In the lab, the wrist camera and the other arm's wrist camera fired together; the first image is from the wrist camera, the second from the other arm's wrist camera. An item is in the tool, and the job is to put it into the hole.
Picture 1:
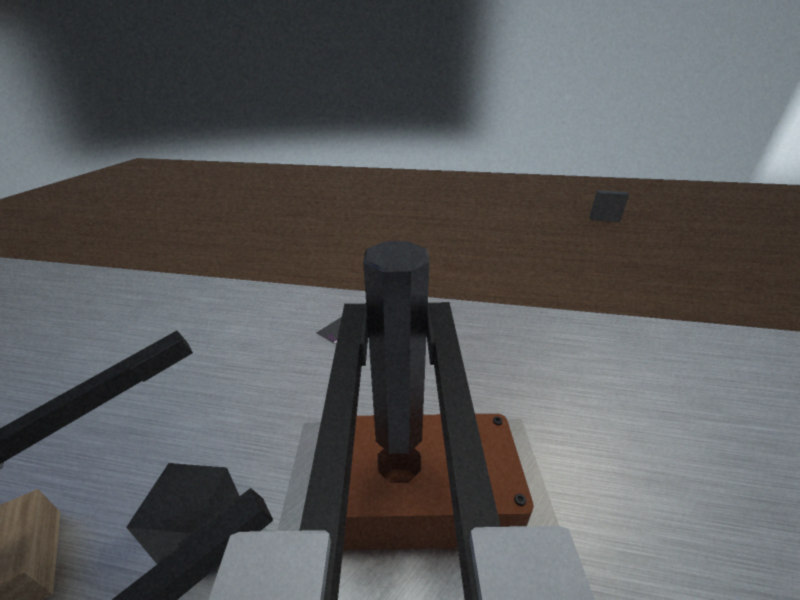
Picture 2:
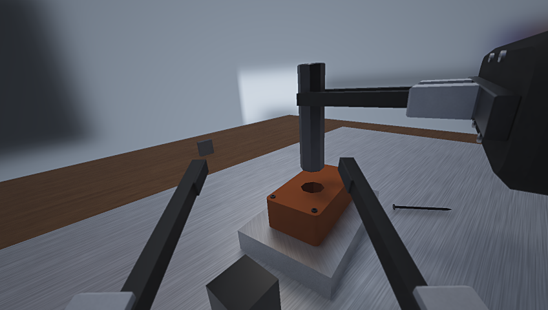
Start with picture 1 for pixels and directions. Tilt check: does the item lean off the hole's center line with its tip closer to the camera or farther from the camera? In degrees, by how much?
0°

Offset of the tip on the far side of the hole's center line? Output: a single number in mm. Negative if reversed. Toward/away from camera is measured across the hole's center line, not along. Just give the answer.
0.1

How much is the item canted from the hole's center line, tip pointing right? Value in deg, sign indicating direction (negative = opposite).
0
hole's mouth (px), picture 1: (399, 461)
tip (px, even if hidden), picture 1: (398, 434)
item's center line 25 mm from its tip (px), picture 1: (398, 395)
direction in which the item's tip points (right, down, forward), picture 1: [0.01, 0.83, 0.55]
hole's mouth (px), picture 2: (312, 187)
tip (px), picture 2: (312, 167)
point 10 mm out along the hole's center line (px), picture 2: (312, 177)
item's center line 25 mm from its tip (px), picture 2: (311, 142)
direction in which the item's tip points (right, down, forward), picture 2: [0.07, 0.93, 0.35]
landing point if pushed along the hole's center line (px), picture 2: (312, 187)
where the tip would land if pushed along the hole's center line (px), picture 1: (399, 461)
